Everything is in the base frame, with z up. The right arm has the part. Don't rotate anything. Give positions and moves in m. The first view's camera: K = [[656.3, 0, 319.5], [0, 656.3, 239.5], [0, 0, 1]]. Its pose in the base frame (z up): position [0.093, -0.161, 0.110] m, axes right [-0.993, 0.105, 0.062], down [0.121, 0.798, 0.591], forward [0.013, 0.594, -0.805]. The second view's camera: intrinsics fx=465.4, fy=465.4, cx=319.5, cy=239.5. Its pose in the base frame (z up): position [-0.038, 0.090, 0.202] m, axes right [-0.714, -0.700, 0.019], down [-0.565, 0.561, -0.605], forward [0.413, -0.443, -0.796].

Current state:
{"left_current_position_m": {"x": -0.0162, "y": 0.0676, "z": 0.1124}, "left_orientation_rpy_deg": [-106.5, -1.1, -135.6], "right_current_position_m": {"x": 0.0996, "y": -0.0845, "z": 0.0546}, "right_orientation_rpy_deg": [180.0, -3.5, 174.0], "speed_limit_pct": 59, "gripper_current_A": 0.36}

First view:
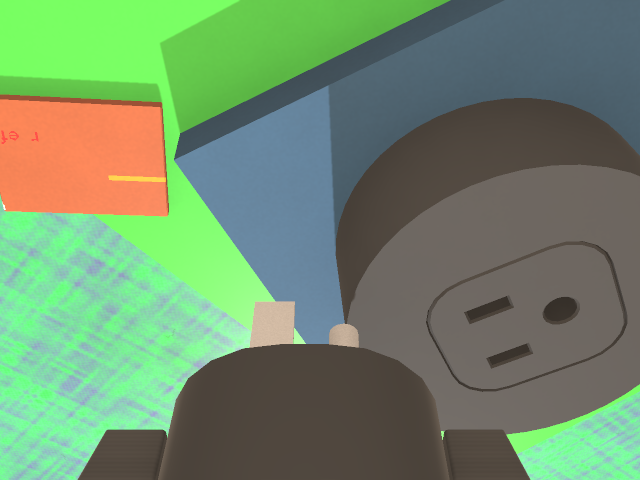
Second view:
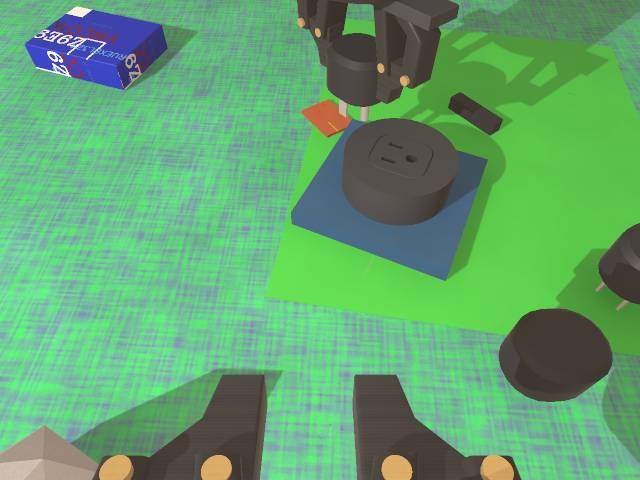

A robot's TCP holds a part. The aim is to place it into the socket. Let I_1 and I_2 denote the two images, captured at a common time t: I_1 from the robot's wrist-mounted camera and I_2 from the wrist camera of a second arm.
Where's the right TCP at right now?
{"x": 0.0996, "y": -0.0845, "z": 0.0546}
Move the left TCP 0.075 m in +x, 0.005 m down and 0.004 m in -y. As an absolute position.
{"x": 0.0588, "y": 0.0636, "z": 0.1074}
